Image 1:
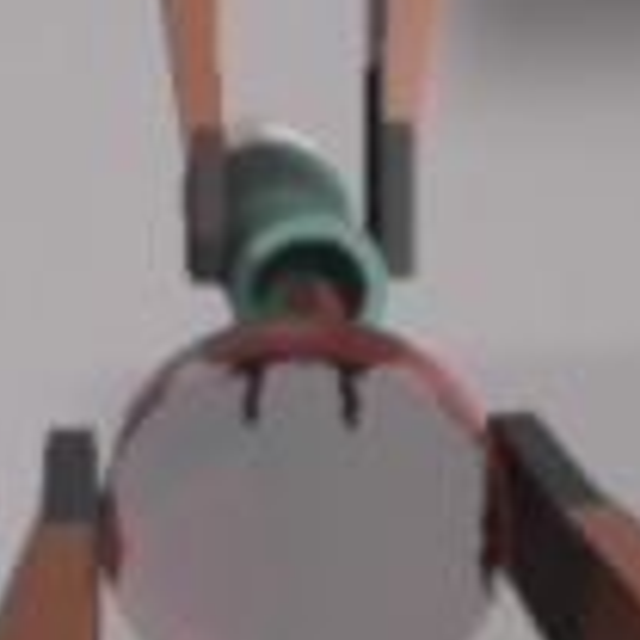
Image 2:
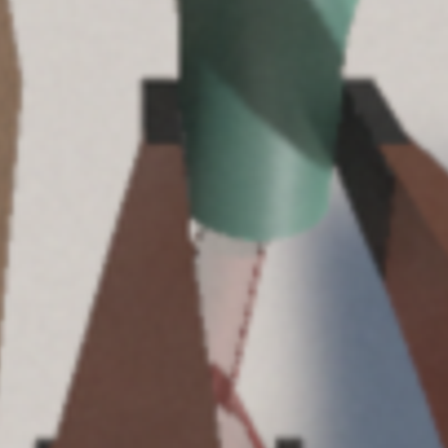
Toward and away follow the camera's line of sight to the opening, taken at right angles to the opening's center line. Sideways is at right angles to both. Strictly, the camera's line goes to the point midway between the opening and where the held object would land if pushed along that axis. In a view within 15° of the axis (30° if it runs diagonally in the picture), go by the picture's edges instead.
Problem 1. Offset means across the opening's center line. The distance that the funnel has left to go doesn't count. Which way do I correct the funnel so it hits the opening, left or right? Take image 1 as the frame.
right
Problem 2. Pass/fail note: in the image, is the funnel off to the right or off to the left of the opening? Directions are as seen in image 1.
Off to the left
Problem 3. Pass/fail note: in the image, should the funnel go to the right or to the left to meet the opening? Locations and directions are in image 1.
To the right
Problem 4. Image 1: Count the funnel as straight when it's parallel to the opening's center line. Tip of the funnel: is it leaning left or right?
Right.
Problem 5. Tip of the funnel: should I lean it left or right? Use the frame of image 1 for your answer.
Left.
